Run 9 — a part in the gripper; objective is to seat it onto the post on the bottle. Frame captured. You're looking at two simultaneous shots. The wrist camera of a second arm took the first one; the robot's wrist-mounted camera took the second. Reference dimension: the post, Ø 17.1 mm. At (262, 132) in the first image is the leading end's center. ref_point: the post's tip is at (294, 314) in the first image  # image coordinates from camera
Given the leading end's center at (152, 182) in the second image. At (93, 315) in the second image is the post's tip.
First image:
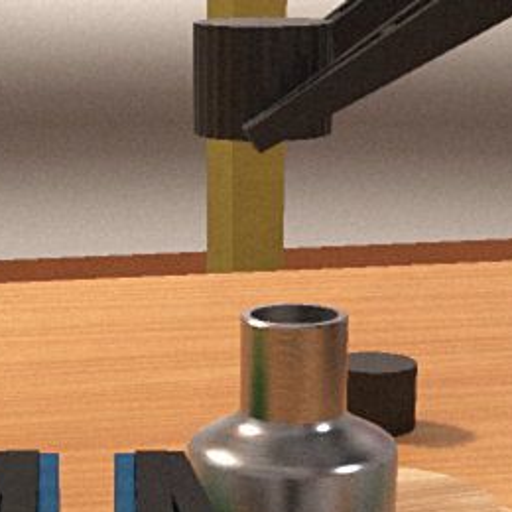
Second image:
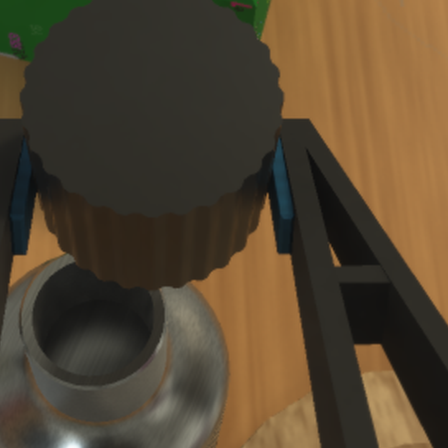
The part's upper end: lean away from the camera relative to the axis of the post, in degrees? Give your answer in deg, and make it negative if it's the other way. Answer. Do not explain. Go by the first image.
0
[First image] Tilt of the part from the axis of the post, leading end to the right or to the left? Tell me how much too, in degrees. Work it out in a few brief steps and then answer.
Leading end at (262, 132)
10 mm back along its center line: (263, 67)
If it were straight, that would be at (263, 67)
The difference has a component of 0.0 px to the left
At about 6.49 px/mm, that's 0.0 / 6.49 = 0.0 mm
Its upper end leans asin(0.0 / 10) = 0° that way
So: 0°
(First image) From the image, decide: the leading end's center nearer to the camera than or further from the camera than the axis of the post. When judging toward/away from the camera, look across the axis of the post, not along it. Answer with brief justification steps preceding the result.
The first image: leading end at (262, 132), post at (294, 314)
The second image: leading end at (152, 182), post at (93, 315)
Let g be the gap along the axis, d the offset away from the first image's camera, and s the offset to the right in the first image
s ≈ -5.4 mm
In the first image it looks 28.2 mm out along the axis: 0.97 g + 0.22 d = 28.2
In the second image it looks 7.4 mm across the axis (right is positive): 0.93 d - 0.37 s = 7.4
Solving: g = 27.8 mm, d = 5.8 mm
So: Further
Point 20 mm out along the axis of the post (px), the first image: (296, 187)
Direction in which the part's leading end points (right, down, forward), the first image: [0.01, 0.95, 0.31]
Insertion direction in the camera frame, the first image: [0.01, 0.95, 0.31]
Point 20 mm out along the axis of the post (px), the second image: (83, 251)
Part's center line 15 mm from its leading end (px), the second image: (152, 106)
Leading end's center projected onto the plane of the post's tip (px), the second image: (152, 282)
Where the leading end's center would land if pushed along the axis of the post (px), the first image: (260, 305)
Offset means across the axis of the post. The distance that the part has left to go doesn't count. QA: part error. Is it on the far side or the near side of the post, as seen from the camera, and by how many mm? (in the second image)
Far side, 3.4 mm
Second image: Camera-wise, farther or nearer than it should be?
Farther
